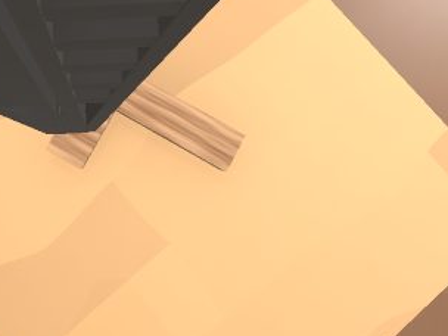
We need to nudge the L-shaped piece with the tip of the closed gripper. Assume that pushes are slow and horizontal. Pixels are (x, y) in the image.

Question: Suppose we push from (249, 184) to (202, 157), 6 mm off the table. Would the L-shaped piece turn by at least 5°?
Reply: No.

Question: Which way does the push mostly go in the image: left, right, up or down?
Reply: left
